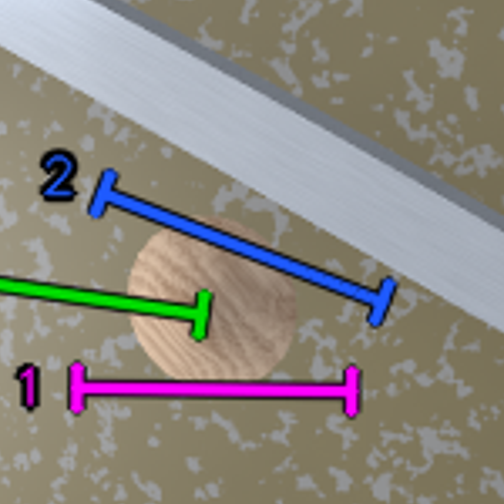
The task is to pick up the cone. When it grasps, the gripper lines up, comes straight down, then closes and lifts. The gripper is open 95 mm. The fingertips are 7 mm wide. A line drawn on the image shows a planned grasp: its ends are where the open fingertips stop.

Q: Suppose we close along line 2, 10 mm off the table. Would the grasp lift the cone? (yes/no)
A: no
